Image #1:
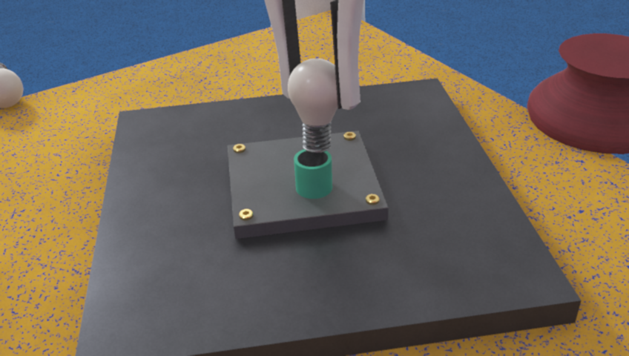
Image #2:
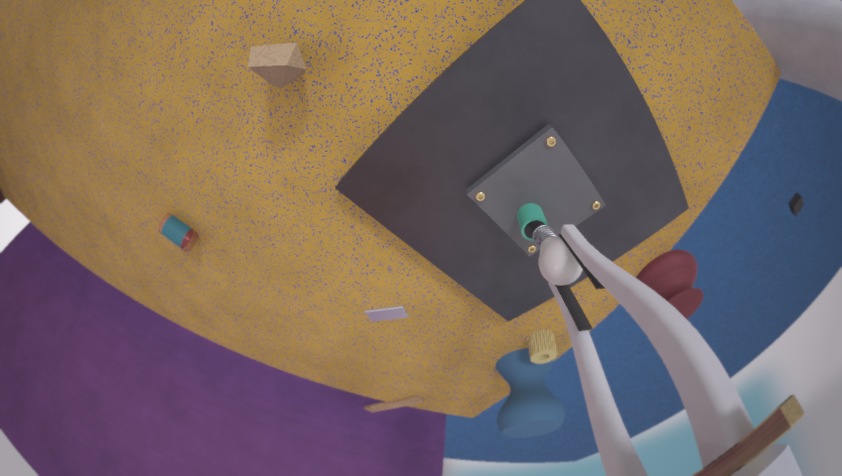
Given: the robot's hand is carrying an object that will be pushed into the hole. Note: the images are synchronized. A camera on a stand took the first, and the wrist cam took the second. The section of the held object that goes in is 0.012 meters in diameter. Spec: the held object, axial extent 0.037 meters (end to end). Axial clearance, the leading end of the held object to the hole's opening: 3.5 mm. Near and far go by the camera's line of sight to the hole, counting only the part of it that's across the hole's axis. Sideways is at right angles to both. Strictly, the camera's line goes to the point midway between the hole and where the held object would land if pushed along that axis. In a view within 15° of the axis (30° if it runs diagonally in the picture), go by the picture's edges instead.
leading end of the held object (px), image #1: [316, 147]
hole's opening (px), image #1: [312, 158]
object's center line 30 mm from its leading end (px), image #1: [316, 77]
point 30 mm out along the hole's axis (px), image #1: [309, 94]
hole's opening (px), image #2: [535, 229]
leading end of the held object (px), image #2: [541, 233]
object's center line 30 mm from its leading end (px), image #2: [564, 266]
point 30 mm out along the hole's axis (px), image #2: [546, 266]
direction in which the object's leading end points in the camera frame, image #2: [-0.07, -0.55, 0.83]
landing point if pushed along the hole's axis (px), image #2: [540, 229]
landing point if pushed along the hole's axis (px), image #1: [317, 154]
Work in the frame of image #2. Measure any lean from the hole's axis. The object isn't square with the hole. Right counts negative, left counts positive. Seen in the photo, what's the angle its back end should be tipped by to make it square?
10°
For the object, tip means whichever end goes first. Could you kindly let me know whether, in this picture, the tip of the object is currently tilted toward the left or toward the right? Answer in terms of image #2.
The tip is tilted toward the left.
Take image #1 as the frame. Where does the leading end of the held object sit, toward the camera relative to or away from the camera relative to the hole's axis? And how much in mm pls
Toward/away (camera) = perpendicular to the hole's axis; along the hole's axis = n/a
away, 2.6 mm
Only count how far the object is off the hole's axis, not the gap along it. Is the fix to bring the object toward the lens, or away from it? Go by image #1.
Toward the lens, 2.6 mm.
